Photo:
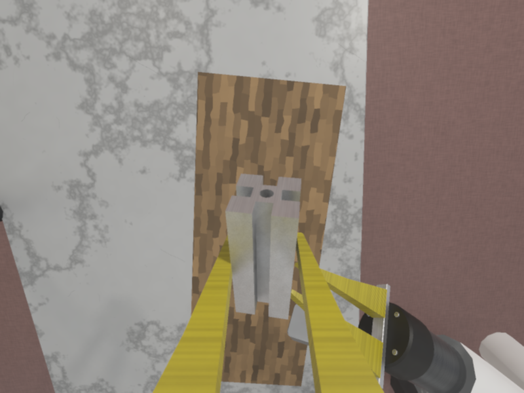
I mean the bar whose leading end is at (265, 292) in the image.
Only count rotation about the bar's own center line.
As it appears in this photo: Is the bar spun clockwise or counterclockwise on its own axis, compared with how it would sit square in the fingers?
Clockwise

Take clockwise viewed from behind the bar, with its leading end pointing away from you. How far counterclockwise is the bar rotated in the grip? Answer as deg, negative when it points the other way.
-9

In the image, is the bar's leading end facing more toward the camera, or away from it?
Away
